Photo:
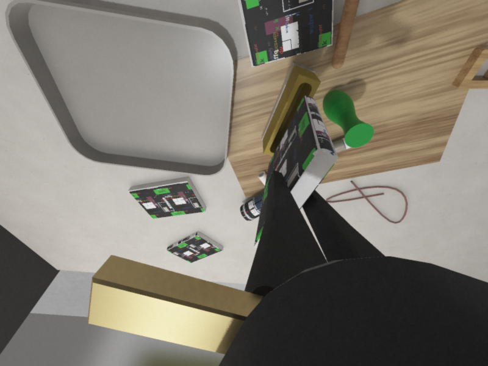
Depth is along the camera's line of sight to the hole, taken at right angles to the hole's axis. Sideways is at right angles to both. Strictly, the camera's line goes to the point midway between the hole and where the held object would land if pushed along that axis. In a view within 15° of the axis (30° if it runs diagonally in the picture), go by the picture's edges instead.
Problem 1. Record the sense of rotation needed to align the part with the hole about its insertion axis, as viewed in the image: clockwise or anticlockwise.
anticlockwise
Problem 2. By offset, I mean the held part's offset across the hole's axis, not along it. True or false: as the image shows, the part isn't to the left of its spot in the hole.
False
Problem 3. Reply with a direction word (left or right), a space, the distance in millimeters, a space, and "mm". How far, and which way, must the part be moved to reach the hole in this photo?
right 3 mm
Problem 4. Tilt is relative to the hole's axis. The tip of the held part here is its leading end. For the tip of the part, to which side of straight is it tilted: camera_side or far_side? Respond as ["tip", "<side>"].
["tip", "far_side"]
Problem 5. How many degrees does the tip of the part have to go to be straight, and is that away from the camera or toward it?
10.1°, toward the camera
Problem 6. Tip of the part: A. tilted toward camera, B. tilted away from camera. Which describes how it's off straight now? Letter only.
B
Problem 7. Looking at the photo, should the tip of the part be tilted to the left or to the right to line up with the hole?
To the left.
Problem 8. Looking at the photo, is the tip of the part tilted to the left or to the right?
To the right.
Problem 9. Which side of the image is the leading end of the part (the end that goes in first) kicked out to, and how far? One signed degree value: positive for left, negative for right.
-4.9°
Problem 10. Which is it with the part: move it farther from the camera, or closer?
Move it closer to the camera, 4 mm.
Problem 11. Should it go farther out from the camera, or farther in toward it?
Farther in toward the camera, 4 mm.
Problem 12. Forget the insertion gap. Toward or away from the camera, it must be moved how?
Toward the camera
